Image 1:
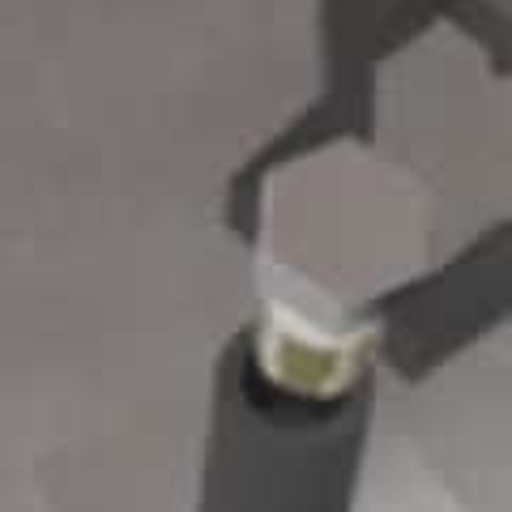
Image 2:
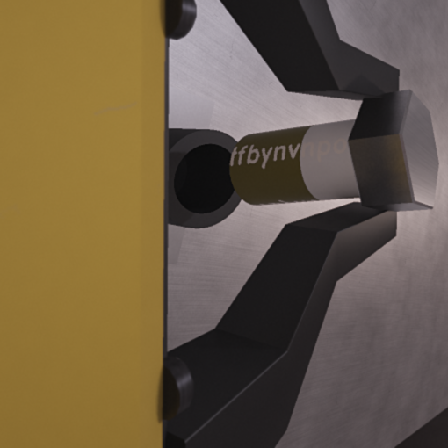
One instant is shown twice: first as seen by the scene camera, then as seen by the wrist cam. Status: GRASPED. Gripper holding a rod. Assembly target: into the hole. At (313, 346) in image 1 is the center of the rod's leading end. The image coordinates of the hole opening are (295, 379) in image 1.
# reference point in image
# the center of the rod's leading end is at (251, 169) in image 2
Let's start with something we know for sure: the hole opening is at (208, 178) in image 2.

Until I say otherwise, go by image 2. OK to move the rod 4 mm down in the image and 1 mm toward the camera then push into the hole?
No. Swing the rod's tail end 9° down in the image and 6° toward the camera, pivoting on its tip. Then make that move, and push it straight in.
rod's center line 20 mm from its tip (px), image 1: (326, 298)
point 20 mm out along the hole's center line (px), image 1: (306, 314)
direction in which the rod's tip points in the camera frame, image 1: [-0.06, 0.37, 0.93]
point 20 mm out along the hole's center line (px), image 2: (260, 184)
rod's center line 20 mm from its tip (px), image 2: (315, 162)
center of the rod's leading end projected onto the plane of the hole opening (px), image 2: (212, 166)
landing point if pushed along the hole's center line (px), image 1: (304, 395)
